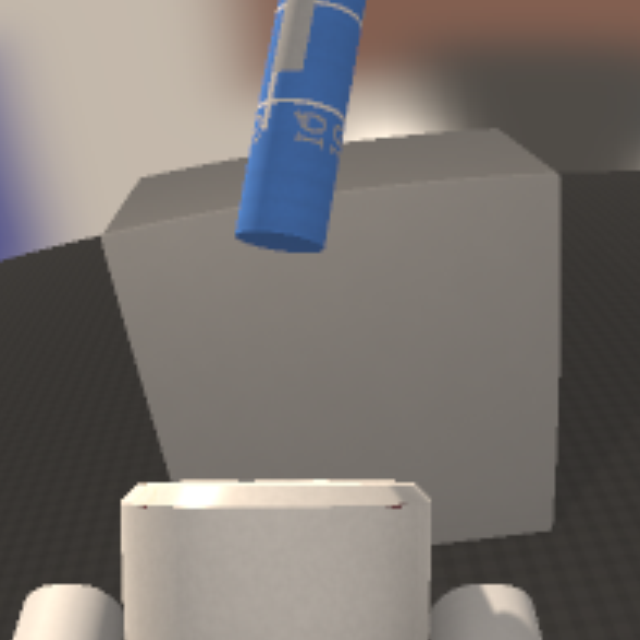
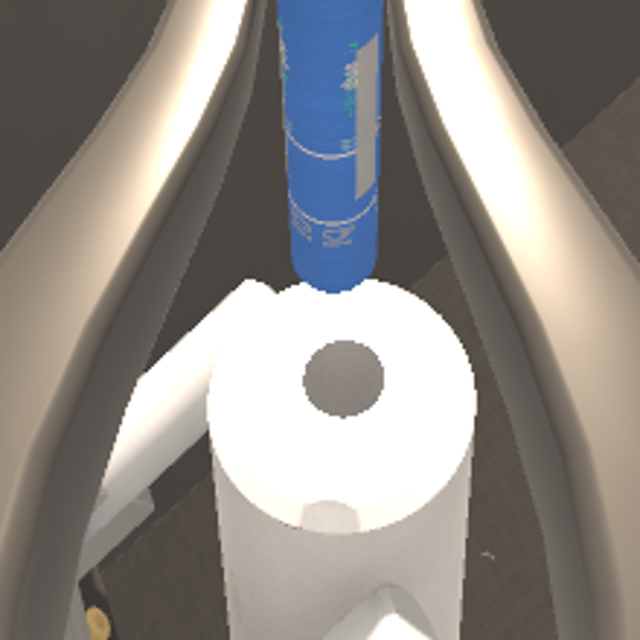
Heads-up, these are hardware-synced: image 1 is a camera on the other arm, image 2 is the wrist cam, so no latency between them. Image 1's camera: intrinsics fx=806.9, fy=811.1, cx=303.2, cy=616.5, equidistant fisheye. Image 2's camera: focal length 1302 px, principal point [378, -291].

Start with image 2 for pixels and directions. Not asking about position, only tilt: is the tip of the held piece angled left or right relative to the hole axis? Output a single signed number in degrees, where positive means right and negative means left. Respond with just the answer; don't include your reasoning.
-0.1

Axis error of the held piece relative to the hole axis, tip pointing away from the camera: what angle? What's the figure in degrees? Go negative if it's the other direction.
9.7

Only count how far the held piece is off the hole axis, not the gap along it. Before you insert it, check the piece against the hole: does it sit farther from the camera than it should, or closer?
Closer

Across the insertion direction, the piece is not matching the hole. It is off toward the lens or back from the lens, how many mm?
Toward the lens, 1.7 mm.
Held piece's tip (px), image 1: [279, 242]
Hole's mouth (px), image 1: [269, 482]
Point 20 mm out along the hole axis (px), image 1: [269, 307]
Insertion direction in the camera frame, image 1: [0.00, 0.98, 0.18]
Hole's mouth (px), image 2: [344, 377]
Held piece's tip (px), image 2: [334, 251]
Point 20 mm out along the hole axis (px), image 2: [343, 278]
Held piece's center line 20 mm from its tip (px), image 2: [332, 159]
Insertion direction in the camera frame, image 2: [-0.01, 0.87, 0.50]
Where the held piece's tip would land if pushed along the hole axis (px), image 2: [336, 390]
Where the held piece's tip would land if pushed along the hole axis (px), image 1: [279, 482]

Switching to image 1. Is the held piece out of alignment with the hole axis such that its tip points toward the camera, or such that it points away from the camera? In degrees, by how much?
Away, 4.0°

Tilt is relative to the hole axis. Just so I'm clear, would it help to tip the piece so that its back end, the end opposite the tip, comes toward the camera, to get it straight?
No
